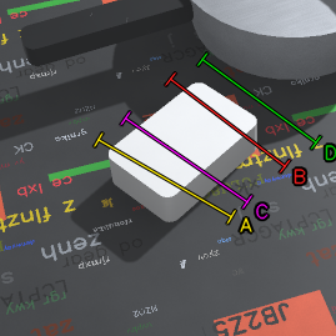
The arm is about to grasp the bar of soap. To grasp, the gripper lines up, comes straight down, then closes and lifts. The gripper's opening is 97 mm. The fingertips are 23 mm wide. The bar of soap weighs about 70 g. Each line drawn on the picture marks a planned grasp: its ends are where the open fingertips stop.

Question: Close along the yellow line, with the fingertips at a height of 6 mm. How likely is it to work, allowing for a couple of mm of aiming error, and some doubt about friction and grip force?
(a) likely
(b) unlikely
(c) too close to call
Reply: a
